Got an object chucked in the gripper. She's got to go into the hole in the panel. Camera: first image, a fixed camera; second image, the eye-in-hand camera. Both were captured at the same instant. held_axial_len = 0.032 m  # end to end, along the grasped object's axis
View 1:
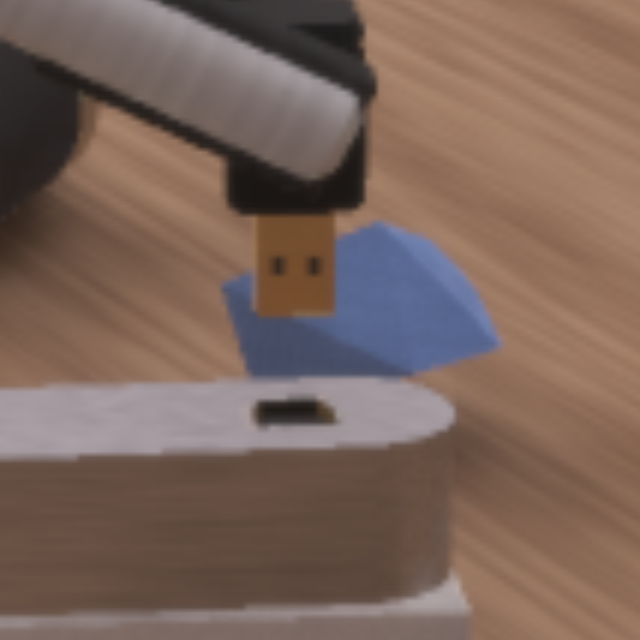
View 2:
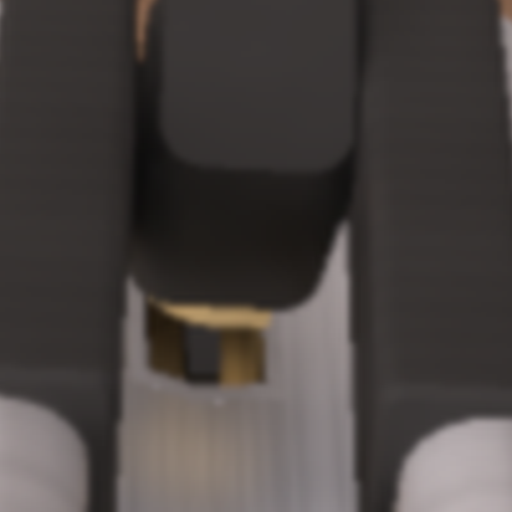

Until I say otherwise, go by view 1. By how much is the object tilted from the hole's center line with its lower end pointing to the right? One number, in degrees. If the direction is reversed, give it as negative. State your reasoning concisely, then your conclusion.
Lower end at (293, 304)
30 mm back along its center line: (295, 29)
If it were straight, that would be at (298, 25)
The difference has a component of 2.7 px to the left
At about 9.95 px/mm, that's 2.7 / 9.95 = 0.3 mm
Its back end leans asin(0.3 / 30) = 1° that way, so its lower end points to the right
Answer: +1

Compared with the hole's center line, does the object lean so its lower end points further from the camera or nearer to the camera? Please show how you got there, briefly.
Lower end at (293, 304)
30 mm back along its center line: (295, 29)
If it were straight, that would be at (298, 25)
The difference has a component of 4.0 px nearer to the camera
At about 2.74 px/mm, that's 4.0 / 2.74 = 1.5 mm
Its back end leans asin(1.5 / 30) = 3° that way, so its lower end points further from the camera
Answer: Further

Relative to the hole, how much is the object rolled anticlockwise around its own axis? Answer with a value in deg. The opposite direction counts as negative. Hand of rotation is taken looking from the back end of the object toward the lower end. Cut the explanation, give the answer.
-4

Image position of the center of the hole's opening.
(292, 412)

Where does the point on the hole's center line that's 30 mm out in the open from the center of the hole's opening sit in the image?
(296, 138)

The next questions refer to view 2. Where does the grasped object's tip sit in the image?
(209, 263)

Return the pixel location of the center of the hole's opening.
(204, 324)

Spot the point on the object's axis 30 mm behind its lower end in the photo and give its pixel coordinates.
(255, 75)

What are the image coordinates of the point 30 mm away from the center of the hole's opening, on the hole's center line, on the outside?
(219, 152)

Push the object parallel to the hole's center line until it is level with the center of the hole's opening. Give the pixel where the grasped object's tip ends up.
(203, 325)

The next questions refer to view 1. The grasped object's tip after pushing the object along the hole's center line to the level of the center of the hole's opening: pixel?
(292, 412)

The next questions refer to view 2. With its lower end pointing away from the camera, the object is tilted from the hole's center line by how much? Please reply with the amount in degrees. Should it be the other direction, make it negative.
+1

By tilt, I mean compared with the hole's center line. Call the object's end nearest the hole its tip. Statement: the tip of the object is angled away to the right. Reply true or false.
false
